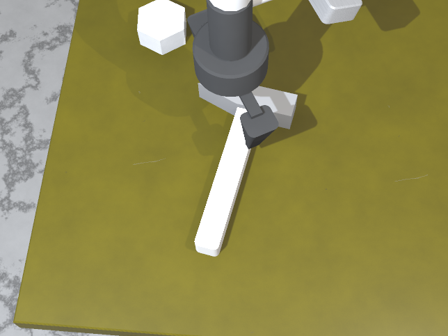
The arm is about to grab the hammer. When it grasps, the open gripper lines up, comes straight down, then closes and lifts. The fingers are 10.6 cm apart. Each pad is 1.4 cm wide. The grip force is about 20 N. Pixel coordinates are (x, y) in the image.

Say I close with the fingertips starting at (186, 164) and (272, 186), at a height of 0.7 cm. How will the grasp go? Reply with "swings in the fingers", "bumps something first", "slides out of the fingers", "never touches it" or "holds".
swings in the fingers
